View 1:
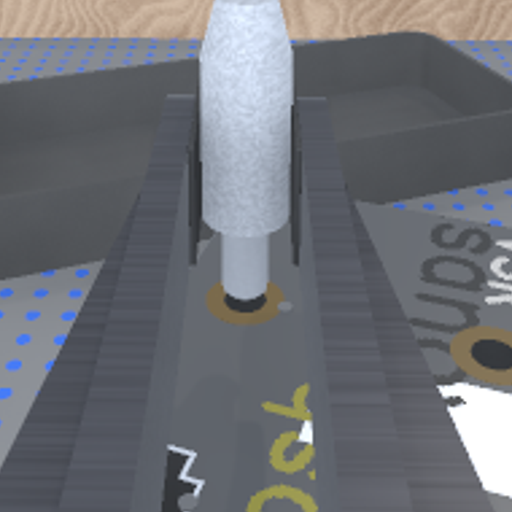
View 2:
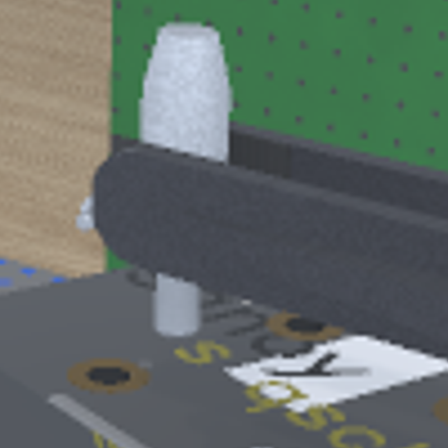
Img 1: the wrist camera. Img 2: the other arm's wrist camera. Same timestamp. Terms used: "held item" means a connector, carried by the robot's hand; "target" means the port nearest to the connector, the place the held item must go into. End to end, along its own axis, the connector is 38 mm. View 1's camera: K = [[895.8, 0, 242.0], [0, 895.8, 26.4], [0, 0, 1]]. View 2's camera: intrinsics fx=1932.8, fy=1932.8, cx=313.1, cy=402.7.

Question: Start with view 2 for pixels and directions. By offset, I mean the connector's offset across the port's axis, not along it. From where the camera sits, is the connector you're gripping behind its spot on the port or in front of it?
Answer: In front

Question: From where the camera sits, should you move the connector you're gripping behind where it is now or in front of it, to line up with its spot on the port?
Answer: Behind
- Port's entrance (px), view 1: (245, 299)
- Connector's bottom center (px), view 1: (245, 290)
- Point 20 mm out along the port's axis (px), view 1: (245, 170)
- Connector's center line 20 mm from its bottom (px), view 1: (245, 145)
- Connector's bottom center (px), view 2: (176, 332)
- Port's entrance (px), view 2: (108, 375)
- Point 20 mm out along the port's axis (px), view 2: (112, 229)
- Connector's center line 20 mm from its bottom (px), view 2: (182, 179)
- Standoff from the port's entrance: 8.8 mm
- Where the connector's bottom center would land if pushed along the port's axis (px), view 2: (173, 396)
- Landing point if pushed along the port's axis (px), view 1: (244, 349)
